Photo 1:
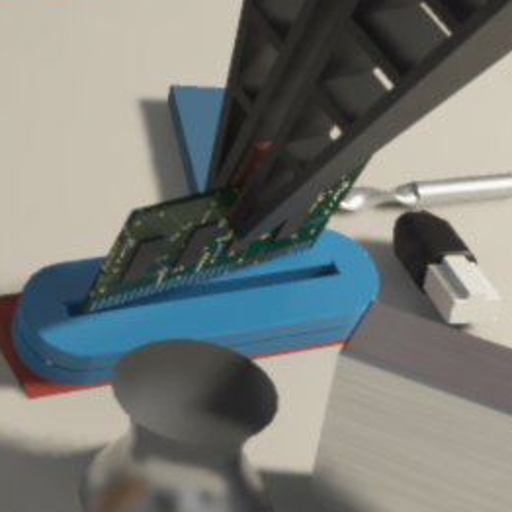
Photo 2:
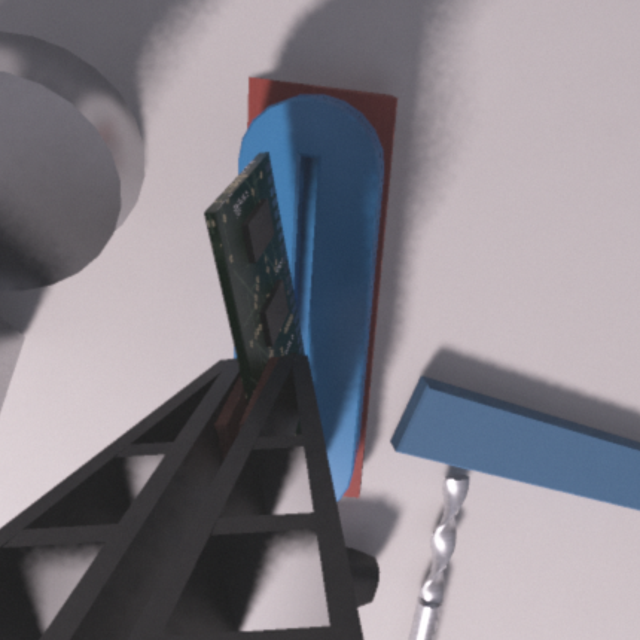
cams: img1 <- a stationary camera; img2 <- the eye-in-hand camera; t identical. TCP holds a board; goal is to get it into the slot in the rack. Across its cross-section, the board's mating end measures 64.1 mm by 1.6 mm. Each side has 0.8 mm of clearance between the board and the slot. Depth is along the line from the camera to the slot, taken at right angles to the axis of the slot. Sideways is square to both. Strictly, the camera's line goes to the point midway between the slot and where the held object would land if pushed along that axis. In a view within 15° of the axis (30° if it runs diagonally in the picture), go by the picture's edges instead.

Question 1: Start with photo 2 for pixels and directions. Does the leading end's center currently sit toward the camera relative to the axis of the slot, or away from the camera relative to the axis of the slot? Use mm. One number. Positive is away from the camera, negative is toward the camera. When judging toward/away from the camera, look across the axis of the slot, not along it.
-2.5
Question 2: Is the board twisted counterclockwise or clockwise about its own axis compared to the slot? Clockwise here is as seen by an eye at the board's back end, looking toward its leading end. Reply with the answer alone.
Counterclockwise
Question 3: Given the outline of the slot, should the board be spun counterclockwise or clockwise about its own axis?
Clockwise
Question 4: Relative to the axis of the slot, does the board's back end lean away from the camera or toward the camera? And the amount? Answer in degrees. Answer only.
Away, 6°
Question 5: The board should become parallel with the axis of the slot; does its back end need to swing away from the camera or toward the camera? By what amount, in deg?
Toward, 6°
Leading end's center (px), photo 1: (200, 277)
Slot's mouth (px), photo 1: (205, 287)
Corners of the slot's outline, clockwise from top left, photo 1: (66, 303), (331, 262), (337, 273), (70, 315)
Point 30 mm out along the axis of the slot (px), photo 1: (245, 202)
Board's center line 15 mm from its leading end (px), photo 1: (226, 234)
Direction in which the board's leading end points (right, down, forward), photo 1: [-0.29, 0.67, 0.69]
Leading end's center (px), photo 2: (295, 323)
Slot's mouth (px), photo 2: (299, 329)
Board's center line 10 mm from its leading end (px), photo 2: (285, 348)
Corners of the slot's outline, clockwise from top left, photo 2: (299, 156), (317, 158), (298, 475), (283, 474)
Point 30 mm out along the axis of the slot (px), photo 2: (265, 394)
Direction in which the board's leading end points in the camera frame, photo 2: [-0.05, -0.48, 0.88]
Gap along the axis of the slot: 4.5 mm
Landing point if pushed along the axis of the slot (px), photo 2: (299, 315)
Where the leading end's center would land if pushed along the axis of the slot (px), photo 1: (194, 289)
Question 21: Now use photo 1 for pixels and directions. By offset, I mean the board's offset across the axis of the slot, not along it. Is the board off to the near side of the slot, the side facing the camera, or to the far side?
near
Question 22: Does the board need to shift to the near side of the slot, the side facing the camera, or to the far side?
far
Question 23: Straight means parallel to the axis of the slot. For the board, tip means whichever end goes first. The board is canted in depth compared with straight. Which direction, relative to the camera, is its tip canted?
Toward the camera
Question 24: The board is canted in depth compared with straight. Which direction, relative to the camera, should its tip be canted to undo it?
Away from the camera
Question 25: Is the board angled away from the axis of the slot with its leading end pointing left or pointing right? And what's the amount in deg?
Left, 5°
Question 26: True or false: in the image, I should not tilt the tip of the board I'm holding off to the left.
True
